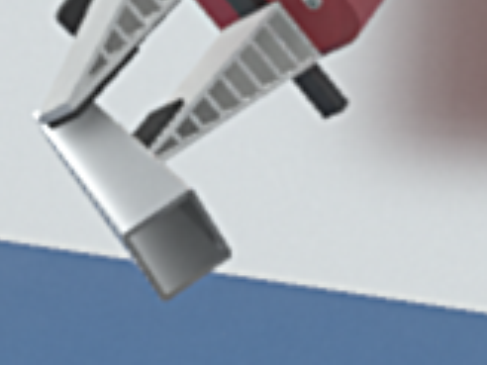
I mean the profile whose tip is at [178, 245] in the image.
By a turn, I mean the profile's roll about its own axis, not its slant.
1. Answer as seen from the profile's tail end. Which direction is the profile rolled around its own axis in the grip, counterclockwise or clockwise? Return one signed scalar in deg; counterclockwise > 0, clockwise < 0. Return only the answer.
+8.6
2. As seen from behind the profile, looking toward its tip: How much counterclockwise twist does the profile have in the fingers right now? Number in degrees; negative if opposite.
+8.6
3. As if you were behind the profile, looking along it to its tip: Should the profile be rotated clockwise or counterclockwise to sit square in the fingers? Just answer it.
clockwise
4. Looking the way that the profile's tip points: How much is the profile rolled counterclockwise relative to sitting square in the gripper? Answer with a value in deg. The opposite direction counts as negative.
+8.6
